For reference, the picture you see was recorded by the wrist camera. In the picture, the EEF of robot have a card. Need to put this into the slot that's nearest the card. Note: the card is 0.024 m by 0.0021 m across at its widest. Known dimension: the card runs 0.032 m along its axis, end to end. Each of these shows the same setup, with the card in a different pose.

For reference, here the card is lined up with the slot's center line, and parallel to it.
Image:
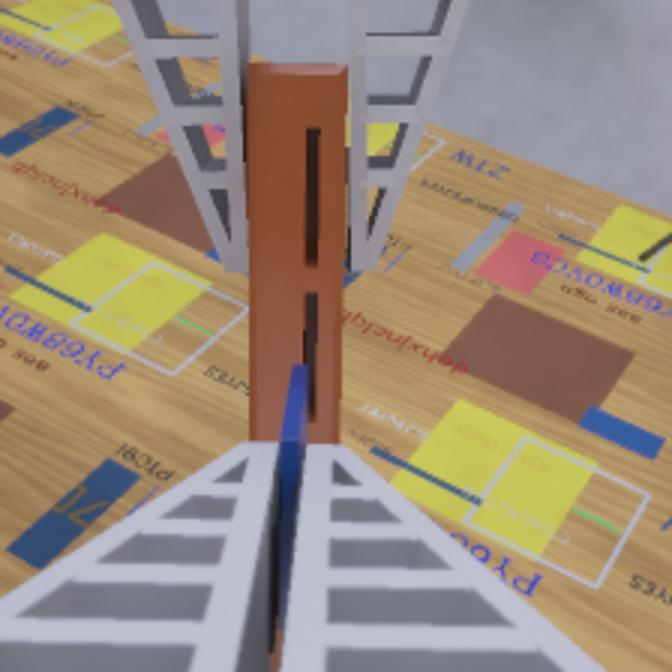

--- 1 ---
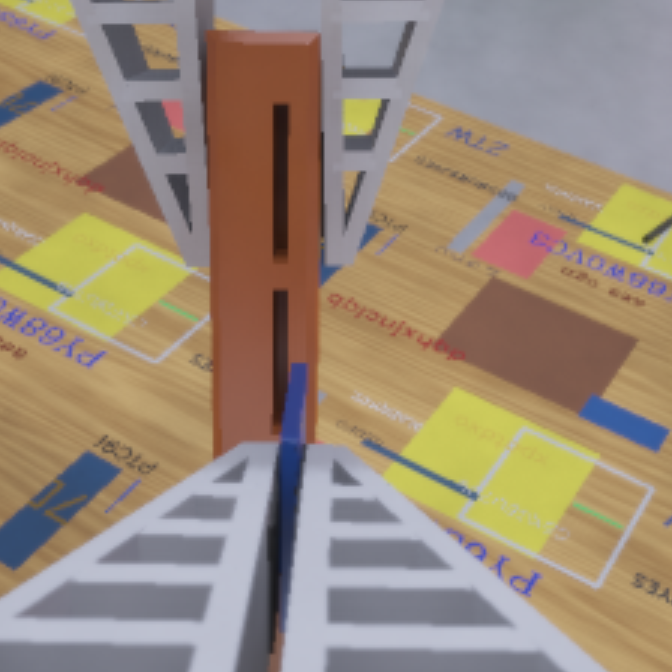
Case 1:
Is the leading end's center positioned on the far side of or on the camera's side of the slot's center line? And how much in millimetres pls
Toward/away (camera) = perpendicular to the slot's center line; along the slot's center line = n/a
3.2 mm to the far side

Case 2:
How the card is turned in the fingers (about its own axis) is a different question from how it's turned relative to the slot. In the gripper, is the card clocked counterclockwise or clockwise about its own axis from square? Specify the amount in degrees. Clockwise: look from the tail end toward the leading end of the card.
0°

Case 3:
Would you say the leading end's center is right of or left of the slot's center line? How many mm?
4.7 mm right

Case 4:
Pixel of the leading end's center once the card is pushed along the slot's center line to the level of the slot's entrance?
(305, 387)

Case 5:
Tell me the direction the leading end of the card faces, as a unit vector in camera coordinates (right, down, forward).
[-0.01, -0.31, 0.95]

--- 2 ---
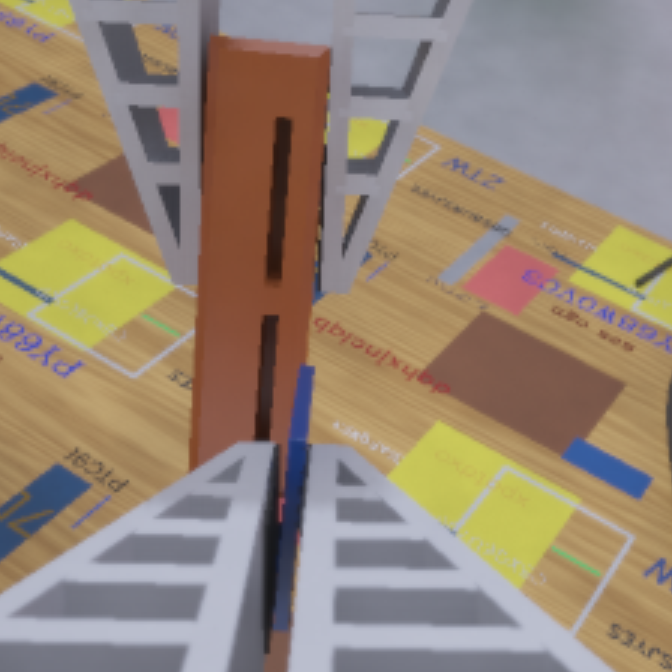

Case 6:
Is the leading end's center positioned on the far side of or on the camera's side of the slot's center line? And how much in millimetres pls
2.3 mm to the far side

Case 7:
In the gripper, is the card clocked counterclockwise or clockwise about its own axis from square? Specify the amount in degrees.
4° clockwise

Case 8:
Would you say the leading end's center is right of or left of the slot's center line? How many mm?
6.4 mm right

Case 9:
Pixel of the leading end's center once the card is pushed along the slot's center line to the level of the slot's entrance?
(303, 415)

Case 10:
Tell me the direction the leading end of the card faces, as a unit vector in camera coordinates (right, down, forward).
[0.00, -0.30, 0.95]
